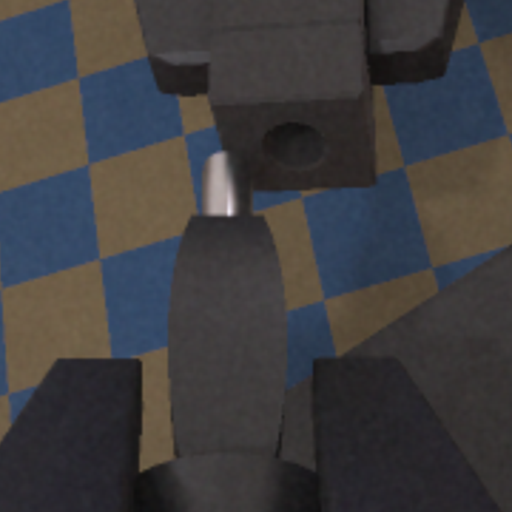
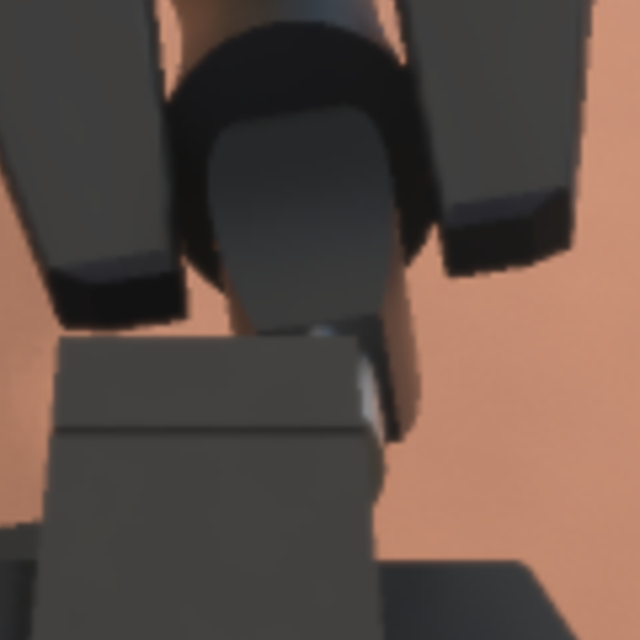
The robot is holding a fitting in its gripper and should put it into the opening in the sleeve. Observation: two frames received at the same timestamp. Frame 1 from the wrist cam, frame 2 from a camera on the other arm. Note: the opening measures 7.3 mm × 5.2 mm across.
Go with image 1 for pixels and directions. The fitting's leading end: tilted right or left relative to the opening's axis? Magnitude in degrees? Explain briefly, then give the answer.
Leading end at [227, 169]
20 mm back along its center line: [227, 398]
If it were straight, that would be at [218, 396]
The difference has a component of 9.3 px right
At about 12.83 px/mm, that's 9.3 / 12.83 = 0.7 mm
Its tail end leans asin(0.7 / 20) = 2° that way, so its leading end points left
=> 2° left

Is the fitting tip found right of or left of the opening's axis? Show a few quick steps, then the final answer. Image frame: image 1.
Leading end at [227, 169], opening at [295, 147]
Gap along the axis ≈ 1.7 mm
Pushed straight in, it lands at [228, 152]
Its miss has a component of 67.1 px left
Scale that way ≈ 11.42 px/mm
Offset = 67.1 / 11.42 = 5.9 mm
=> left

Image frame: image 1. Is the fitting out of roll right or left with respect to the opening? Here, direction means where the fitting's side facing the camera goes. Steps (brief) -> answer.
Across its leading end, its midline runs from [202, 169] to [252, 169]
Matched to the opening, that would run from [203, 171] to [251, 167]
So it's rolled about 9° right
=> right

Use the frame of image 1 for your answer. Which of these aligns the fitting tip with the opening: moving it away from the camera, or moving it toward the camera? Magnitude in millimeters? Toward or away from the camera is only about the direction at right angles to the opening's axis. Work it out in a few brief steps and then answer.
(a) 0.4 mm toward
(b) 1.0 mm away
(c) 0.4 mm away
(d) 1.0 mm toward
Image 1: leading end at [227, 169], opening at [295, 147]
Image 2: leading end at [339, 463], opening at [207, 482]
Let g be the gap along the axis, d the offset away from image 1's camera, and s the offset to the right in image 1
s ≈ -5.9 mm
In image 1 it looks 1.9 mm out along the axis: 0.85 g + 0.52 d + 0.01 s = 1.9
In image 2 it looks 0.8 mm out along the axis: 0.56 g - 0.82 d - 0.12 s = 0.8
Solving: g = 1.7 mm, d = 1.0 mm
=> d
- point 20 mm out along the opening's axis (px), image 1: [294, 371]
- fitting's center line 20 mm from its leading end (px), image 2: [309, 240]
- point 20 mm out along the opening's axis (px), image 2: [207, 248]
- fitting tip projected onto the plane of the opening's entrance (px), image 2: [341, 486]

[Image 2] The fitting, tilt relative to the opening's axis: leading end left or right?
right

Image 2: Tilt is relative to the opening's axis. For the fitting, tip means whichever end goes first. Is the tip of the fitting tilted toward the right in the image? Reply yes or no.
yes
